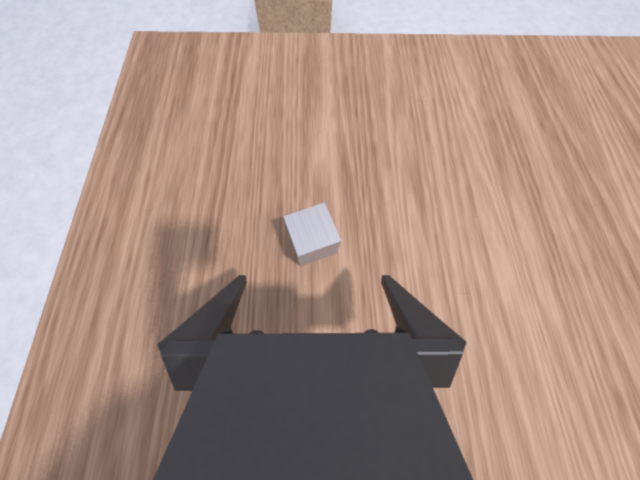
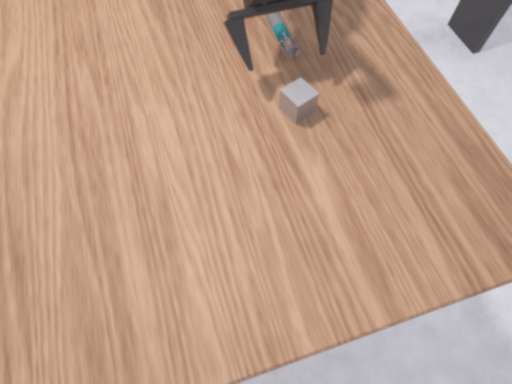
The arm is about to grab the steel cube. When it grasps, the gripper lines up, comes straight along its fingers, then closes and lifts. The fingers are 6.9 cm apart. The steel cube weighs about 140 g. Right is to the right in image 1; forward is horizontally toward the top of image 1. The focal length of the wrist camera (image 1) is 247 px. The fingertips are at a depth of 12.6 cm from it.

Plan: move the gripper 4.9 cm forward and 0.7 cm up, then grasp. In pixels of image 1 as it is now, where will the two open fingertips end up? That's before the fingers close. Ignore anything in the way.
[251, 187] and [377, 188]

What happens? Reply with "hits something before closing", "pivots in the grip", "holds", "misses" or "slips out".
misses

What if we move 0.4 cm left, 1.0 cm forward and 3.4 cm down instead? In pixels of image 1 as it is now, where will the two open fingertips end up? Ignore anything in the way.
[254, 272] and [360, 272]

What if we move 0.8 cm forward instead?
[247, 263] and [380, 263]

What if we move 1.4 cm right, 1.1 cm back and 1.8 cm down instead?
[277, 304] and [399, 303]

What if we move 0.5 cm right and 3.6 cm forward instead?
[262, 214] and [385, 215]

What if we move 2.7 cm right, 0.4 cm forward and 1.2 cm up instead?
[299, 266] and [443, 266]
